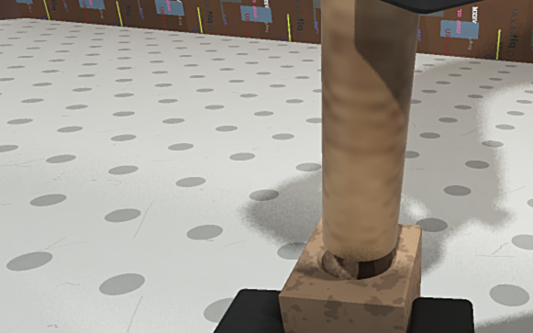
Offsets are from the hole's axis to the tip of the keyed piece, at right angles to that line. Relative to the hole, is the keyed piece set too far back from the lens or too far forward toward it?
Too far forward toward the lens, 3.2 mm.

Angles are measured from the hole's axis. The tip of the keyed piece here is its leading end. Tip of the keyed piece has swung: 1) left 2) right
1

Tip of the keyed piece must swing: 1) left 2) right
2

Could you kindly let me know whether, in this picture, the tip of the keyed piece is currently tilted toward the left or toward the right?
The tip is tilted toward the left.

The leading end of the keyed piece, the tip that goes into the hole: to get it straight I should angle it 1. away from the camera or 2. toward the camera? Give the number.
2
